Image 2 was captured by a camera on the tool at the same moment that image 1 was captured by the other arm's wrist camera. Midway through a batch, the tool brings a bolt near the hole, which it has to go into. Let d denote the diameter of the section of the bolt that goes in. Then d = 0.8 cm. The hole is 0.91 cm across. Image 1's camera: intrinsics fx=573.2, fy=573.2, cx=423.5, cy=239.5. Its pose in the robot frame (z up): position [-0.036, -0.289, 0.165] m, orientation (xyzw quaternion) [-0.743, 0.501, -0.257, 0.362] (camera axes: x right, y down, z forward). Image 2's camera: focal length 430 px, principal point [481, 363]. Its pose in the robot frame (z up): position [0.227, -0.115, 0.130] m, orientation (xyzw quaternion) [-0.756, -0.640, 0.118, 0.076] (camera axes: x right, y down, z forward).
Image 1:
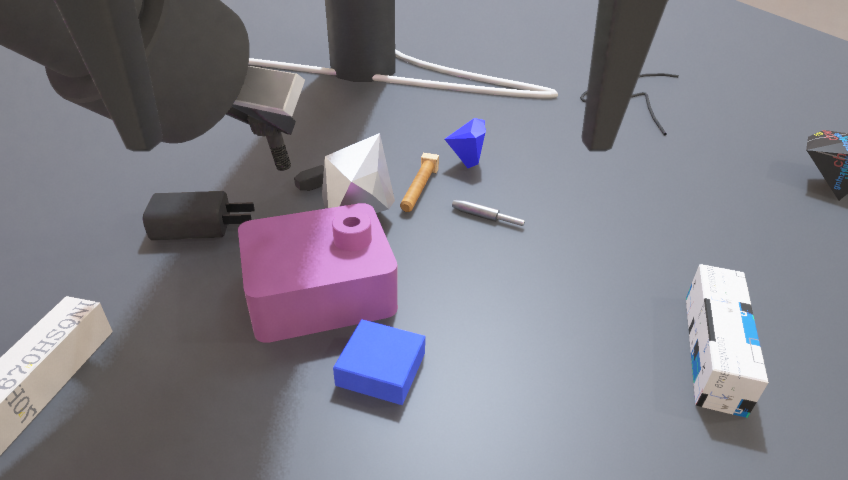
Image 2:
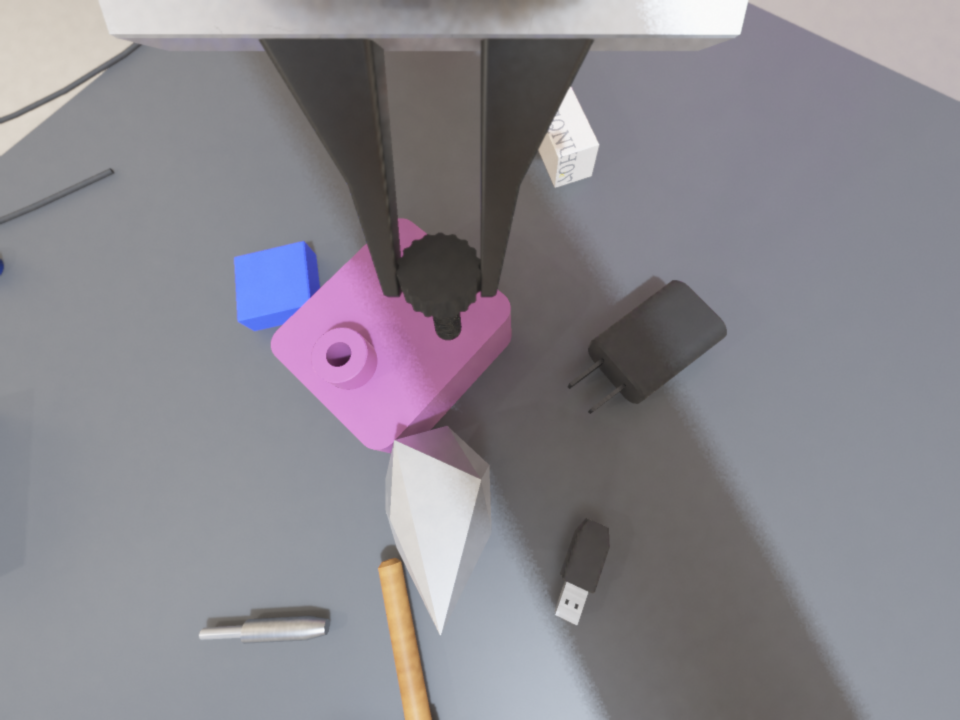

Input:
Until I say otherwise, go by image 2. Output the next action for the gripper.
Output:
Swing the bolt's back end 4.6° left and 6.6° down in the image, pivoting on its leading end. Move the bolt 41.4 mm left and 0.8 mm down in the image. Then guide it straight in.
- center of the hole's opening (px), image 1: [351, 221]
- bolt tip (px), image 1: [284, 167]
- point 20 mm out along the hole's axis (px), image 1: [349, 188]
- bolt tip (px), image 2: [448, 329]
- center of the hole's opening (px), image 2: [338, 354]
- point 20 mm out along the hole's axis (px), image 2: [312, 335]
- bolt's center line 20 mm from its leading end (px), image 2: [442, 293]
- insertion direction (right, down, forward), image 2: [0.08, 0.27, 0.96]
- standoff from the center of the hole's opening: 20.0 mm
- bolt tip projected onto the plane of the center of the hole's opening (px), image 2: [457, 349]
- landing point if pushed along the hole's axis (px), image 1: [288, 199]
